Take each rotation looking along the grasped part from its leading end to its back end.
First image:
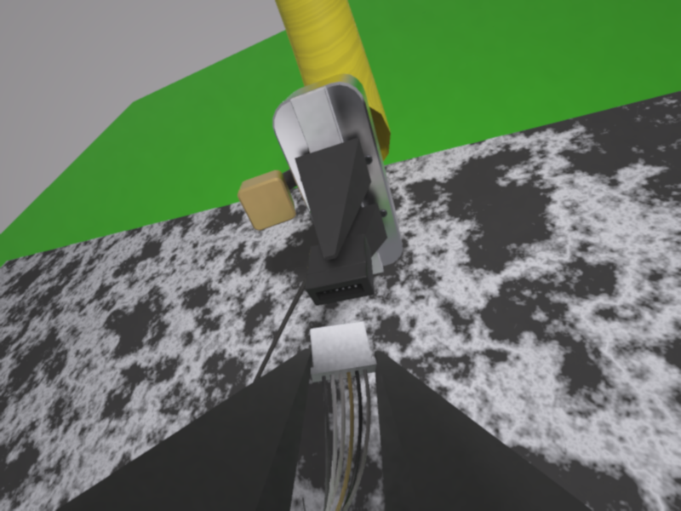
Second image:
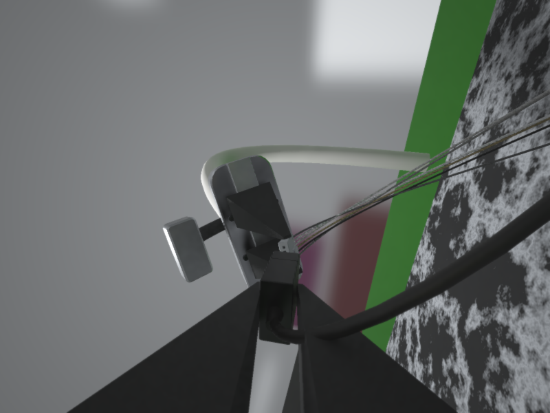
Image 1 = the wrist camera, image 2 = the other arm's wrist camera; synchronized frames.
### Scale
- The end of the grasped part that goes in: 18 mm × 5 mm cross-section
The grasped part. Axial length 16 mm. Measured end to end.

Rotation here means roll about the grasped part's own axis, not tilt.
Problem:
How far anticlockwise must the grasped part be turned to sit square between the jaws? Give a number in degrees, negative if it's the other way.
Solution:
3
